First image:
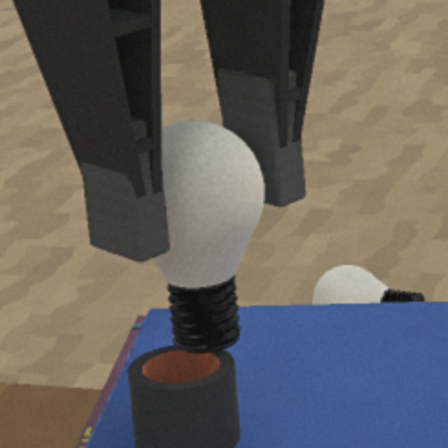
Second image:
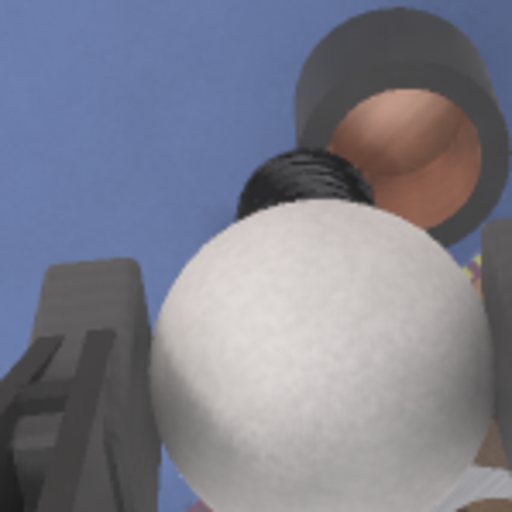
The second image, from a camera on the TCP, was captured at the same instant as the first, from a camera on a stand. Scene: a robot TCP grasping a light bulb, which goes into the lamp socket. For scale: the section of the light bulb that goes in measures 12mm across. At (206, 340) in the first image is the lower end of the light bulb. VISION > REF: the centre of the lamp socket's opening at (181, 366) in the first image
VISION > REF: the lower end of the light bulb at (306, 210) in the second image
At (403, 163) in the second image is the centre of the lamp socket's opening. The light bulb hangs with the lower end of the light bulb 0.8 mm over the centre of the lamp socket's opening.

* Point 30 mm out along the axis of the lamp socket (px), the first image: (165, 193)
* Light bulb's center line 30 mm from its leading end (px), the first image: (190, 172)
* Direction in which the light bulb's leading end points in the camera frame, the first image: [0.09, 0.97, 0.21]
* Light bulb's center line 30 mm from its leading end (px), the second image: (324, 401)
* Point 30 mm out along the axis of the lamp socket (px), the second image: (439, 345)
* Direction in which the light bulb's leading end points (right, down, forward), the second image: [-0.03, -0.55, 0.83]
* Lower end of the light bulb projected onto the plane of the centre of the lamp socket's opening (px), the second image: (305, 206)
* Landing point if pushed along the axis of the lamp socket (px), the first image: (207, 344)
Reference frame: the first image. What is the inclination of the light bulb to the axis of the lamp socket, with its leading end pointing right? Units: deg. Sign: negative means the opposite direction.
1
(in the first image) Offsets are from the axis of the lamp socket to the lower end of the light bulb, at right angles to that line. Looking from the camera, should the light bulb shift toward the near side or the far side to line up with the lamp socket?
Near side
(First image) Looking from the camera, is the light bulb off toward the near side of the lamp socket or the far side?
Far side
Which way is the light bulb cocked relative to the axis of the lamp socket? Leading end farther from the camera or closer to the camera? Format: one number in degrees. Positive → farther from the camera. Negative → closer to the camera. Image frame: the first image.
1
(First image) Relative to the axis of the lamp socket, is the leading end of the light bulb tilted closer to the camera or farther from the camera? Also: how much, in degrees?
Farther, 1 degree
